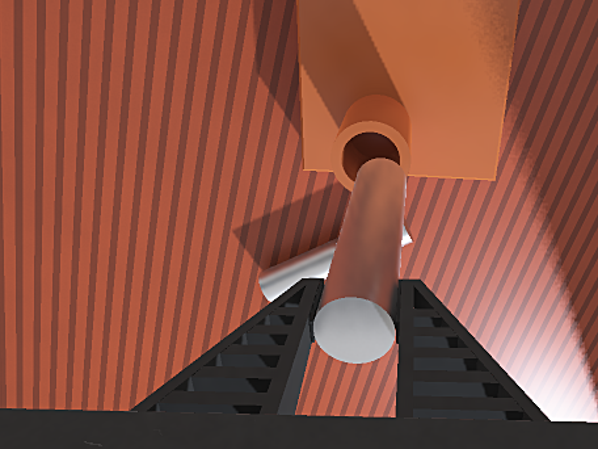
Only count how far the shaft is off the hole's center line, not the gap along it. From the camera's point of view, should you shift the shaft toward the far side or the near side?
The near side
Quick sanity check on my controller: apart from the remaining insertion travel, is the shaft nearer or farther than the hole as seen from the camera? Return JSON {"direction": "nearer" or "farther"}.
{"direction": "farther"}
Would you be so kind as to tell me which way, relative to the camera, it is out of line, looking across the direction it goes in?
Away from the camera
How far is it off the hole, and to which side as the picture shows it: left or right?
4.5 mm to the right
